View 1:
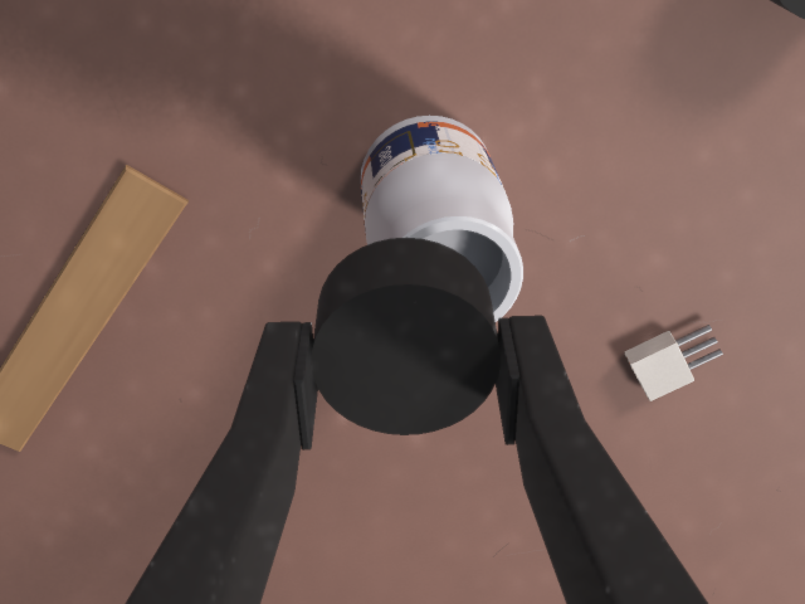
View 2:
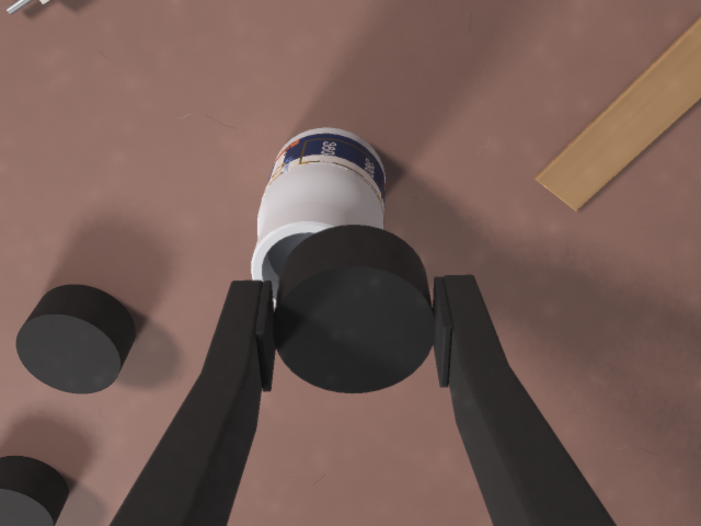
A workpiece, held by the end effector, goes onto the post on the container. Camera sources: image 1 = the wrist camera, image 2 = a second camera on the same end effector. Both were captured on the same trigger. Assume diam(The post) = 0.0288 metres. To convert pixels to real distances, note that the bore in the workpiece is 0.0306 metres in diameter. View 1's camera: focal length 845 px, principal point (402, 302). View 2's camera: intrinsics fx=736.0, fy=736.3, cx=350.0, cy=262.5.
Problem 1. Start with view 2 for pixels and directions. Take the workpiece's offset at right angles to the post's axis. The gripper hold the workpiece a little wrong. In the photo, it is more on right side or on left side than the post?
Right side
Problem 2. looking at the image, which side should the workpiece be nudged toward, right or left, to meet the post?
left
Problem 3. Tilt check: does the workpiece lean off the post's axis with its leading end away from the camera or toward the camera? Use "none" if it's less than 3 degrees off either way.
none
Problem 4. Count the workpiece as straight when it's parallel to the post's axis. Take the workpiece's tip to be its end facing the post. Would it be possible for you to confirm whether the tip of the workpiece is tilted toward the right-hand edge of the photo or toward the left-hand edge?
It is tilted toward the left-hand edge.
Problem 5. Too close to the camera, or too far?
Too close.
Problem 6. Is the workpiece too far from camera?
No
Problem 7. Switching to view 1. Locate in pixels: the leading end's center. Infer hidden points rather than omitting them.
(404, 312)
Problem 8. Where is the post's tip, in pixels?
(452, 281)
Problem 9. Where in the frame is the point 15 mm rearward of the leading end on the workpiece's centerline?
(406, 360)
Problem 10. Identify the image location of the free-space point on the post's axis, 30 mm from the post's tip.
(476, 374)
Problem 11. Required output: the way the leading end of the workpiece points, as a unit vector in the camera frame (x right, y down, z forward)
[-0.01, -0.55, 0.83]
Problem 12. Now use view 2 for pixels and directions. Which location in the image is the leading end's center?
(353, 288)
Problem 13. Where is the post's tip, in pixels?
(311, 275)
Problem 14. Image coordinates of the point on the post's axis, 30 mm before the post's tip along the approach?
(295, 359)
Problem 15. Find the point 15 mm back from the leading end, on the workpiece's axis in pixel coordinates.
(354, 330)
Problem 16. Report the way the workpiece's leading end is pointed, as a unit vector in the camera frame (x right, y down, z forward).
[-0.01, -0.55, 0.83]
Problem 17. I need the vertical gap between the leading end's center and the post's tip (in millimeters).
7 mm
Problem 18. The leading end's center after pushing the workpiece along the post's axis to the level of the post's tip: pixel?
(354, 269)
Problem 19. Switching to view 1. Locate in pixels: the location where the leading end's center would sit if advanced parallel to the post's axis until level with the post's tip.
(401, 292)
